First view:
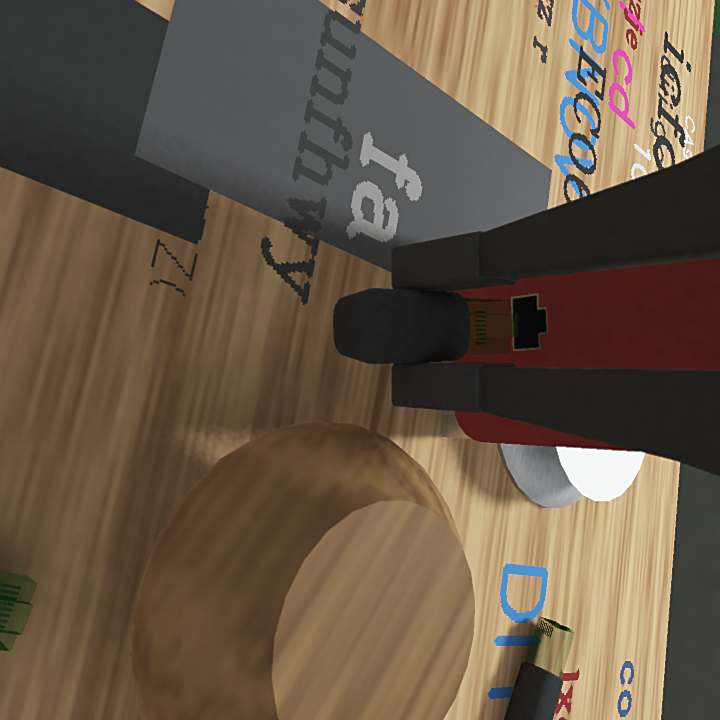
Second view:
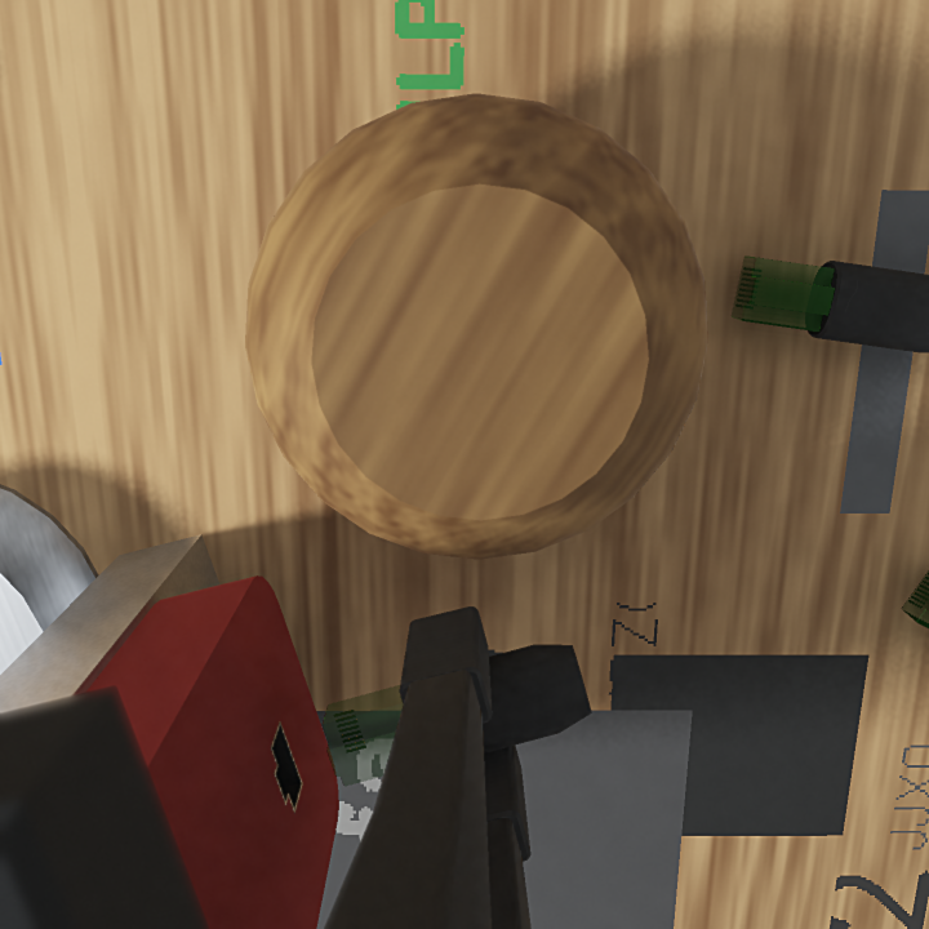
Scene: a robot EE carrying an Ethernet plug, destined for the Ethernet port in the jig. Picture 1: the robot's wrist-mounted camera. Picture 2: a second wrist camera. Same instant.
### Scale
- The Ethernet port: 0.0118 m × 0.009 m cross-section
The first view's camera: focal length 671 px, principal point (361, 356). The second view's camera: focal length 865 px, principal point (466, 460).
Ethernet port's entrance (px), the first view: (525, 322)
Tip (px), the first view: (498, 327)
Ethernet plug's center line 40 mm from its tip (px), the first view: (356, 326)
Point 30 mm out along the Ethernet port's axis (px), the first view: (433, 317)
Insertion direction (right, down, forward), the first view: [0.77, 0.00, 0.64]
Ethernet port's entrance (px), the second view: (287, 766)
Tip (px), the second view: (334, 745)
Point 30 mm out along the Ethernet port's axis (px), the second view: (462, 725)
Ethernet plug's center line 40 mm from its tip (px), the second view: (568, 682)
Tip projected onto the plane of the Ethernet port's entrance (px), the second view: (285, 756)
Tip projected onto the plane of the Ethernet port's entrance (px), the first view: (522, 328)

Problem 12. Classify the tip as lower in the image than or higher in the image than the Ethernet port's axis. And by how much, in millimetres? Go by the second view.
Higher, 2 mm

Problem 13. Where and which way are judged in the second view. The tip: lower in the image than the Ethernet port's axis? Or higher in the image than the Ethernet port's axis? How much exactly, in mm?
Higher, 2 mm

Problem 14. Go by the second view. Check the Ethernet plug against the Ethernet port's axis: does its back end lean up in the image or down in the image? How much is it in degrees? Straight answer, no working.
Up, 2°

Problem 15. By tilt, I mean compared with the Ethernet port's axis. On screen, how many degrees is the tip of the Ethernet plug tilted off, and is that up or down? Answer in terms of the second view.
2°, down

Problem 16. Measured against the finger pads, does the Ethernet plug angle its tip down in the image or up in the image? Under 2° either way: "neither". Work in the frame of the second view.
neither

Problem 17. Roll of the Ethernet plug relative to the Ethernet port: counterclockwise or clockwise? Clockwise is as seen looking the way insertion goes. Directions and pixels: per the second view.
Clockwise

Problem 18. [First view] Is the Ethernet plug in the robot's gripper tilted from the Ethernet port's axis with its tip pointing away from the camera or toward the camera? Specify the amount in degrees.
Toward, 1°

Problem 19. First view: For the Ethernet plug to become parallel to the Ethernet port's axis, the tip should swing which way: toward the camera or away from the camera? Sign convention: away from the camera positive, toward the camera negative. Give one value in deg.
1
